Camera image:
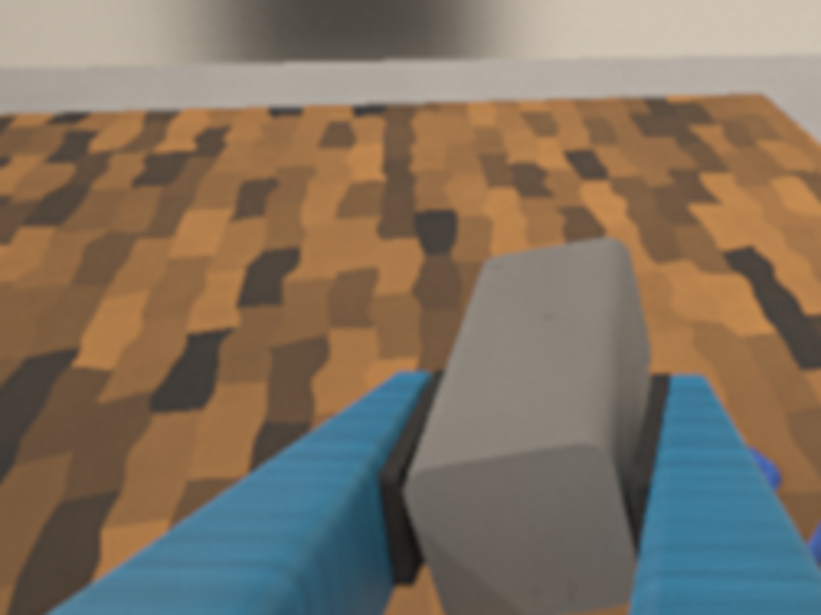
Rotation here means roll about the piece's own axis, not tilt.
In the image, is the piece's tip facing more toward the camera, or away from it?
Away

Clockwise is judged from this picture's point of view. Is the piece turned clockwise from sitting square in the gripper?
No

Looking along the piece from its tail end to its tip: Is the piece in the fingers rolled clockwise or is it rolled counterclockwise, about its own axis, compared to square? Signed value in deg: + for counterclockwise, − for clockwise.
8
